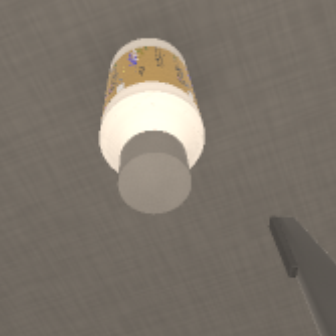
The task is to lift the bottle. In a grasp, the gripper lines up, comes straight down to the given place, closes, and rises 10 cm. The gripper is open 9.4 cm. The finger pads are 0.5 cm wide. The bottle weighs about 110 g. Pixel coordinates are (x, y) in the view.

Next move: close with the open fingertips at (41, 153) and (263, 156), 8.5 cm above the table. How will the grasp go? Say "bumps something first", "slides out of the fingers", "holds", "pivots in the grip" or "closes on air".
holds
